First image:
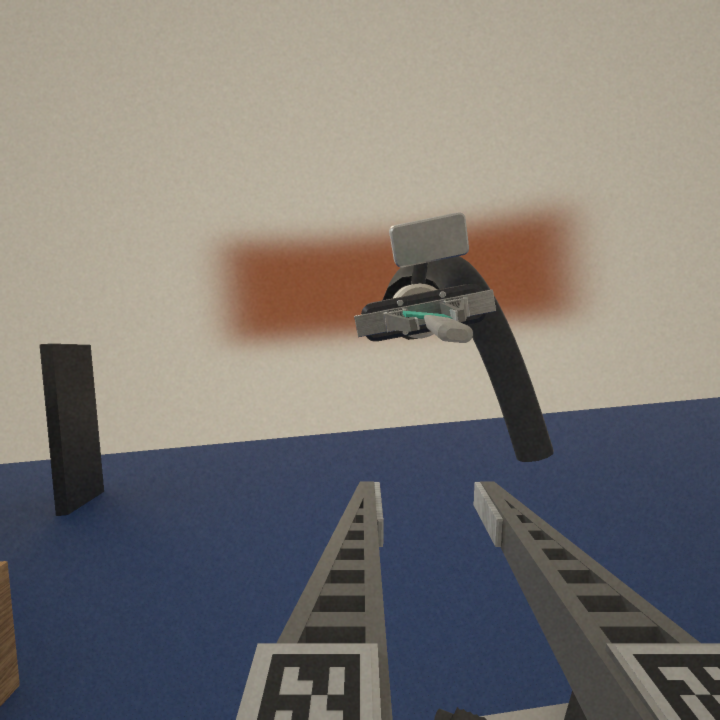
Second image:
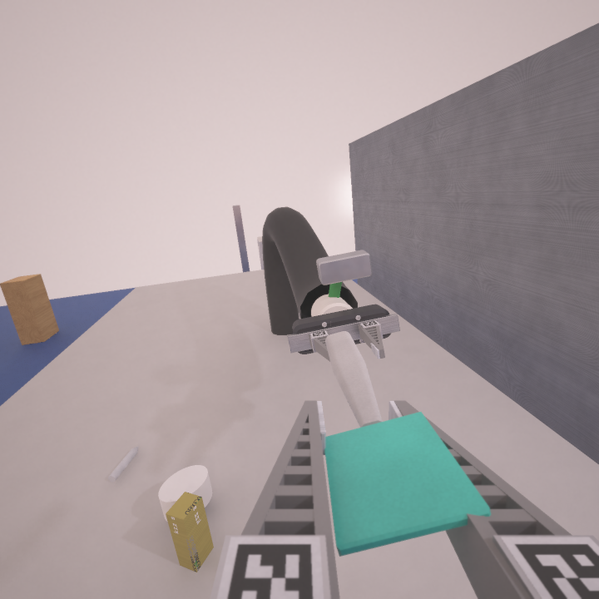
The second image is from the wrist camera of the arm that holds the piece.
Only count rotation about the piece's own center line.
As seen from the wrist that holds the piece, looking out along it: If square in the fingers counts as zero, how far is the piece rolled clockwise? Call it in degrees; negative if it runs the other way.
-16
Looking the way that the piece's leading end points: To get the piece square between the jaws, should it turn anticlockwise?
no
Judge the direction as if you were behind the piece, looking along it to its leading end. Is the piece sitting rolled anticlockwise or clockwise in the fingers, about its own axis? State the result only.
anticlockwise
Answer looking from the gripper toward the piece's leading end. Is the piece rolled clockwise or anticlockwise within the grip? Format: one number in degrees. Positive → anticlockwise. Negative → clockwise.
16
